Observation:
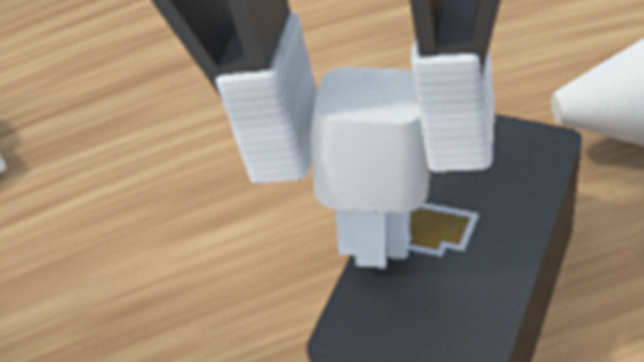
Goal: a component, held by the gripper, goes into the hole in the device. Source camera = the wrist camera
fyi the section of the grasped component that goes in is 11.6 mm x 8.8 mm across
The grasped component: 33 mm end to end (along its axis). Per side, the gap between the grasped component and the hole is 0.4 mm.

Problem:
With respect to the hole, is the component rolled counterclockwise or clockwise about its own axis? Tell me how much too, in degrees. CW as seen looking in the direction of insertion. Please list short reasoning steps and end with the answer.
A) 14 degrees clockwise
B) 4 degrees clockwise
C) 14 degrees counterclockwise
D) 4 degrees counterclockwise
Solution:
Across its lower end, its midline runs from (341, 240) to (407, 244)
Matched to the hole, that would run from (343, 234) to (406, 250)
So it's rolled about 14° counterclockwise
Answer: C

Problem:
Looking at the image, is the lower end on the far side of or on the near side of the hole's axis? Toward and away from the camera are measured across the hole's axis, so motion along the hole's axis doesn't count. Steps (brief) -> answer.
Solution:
Lower end at (374, 242), hole at (433, 224)
Gap along the axis ≈ 3.4 mm
Pushed straight in, it lands at (376, 255)
Its miss has a component of 24.1 px to the near side
Scale that way ≈ 4.08 px/mm
Offset = 24.1 / 4.08 = 5.9 mm
Answer: Near side

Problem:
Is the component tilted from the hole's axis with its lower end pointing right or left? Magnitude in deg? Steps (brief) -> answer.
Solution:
Lower end at (374, 242)
30 mm back along its center line: (371, 110)
If it were straight, that would be at (356, 107)
The difference has a component of 15.5 px right
At about 6.72 px/mm, that's 15.5 / 6.72 = 2.3 mm
Its top leans asin(2.3 / 30) = 4° that way, so its lower end points left
Answer: 4 degrees left

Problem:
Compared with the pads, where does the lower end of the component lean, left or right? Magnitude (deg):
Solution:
9 degrees left

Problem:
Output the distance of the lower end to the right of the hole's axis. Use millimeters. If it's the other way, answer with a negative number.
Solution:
-10.7

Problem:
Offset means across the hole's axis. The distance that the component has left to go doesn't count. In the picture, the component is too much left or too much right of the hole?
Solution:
Too much left
